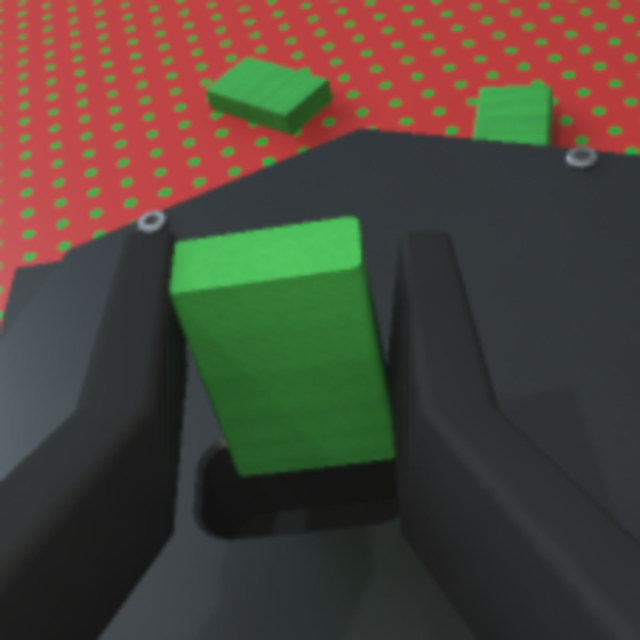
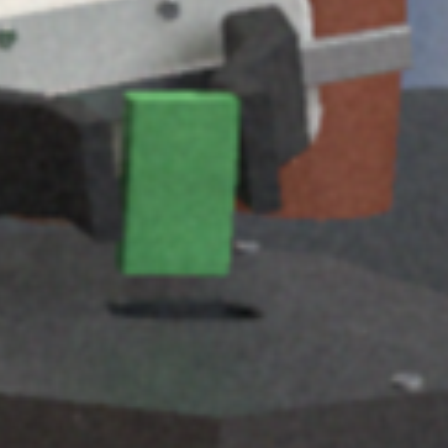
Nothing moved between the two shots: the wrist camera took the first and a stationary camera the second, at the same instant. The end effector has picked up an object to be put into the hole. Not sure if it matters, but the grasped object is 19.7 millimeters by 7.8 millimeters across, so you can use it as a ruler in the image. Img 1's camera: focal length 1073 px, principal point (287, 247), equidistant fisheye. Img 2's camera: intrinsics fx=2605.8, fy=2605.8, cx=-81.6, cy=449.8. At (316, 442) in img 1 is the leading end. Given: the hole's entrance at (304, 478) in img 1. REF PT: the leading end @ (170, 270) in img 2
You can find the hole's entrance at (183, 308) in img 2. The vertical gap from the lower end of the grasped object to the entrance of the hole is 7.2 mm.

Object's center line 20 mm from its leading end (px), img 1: (285, 331)
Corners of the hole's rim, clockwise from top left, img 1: (203, 442), (407, 417), (416, 515), (197, 539)
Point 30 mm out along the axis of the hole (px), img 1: (253, 317)
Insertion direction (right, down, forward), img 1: [0.19, 0.73, 0.66]
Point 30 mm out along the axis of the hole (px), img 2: (194, 145)
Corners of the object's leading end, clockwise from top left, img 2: (112, 265), (218, 265), (228, 275), (121, 274)
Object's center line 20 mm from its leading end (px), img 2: (177, 160)
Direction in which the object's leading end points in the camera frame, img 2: [-0.04, 0.96, 0.28]
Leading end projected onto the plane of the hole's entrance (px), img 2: (168, 308)
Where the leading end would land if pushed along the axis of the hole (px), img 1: (326, 475)
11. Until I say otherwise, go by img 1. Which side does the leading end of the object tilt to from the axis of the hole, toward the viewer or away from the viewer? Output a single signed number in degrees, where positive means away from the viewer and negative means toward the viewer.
0.0
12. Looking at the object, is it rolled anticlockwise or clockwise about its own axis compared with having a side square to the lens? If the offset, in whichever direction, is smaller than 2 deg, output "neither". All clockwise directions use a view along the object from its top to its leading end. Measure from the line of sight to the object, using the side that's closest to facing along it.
Clockwise
